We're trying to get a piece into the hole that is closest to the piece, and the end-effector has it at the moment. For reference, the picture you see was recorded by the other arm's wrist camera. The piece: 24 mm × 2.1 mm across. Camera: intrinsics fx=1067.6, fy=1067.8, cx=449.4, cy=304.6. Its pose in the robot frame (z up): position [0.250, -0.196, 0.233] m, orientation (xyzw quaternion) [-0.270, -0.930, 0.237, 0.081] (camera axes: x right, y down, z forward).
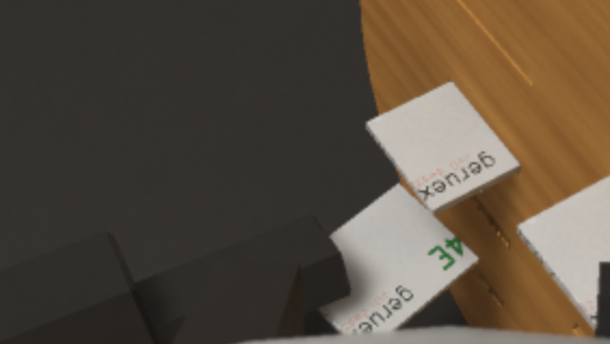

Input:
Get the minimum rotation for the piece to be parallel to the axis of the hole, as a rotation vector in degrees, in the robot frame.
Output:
[0, 1, -12]
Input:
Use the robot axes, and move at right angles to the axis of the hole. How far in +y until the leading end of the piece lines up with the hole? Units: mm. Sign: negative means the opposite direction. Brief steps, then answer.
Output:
Move down in the image ≈ 0.1 mm, along [0.00, 0.88, -0.48]
Move away from the camera ≈ 4.5 mm, along [0.00, -0.48, -0.88]
y: 0.1 × 0.88 + 4.5 × -0.48 = -2.1 mm
=> -2.1
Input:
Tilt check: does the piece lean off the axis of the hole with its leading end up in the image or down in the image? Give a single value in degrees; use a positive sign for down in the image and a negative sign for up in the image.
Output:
-10
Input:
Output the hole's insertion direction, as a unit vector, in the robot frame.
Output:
[-1.00, 0.00, 0.00]
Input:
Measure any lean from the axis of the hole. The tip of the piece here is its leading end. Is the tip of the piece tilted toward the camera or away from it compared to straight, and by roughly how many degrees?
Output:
Away from the camera, 7°
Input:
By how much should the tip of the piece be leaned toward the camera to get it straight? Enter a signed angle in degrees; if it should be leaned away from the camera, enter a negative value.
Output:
7°
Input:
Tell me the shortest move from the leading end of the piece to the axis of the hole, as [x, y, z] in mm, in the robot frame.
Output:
[0.0, -2.1, -4.0]
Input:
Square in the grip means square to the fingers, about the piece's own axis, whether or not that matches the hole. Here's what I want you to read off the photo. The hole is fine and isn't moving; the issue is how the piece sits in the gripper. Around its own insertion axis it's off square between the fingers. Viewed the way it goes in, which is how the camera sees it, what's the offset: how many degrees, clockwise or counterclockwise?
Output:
28 degrees clockwise
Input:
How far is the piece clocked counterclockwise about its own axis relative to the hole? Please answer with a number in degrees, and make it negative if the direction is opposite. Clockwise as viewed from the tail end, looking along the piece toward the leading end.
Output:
-5
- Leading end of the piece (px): [438, 222]
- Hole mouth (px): [477, 202]
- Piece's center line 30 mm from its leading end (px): [330, 308]
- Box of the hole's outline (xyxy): [446, 158, 510, 247]
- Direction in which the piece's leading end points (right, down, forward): [0.71, -0.60, 0.38]
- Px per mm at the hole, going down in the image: 4.6
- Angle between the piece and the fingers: 18°
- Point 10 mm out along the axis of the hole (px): [438, 223]
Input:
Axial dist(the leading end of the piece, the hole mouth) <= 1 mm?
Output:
No
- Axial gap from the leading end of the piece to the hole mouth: 11.3 mm
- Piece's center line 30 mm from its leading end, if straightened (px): [312, 288]
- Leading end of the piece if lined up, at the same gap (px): [432, 225]
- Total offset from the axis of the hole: 4.5 mm
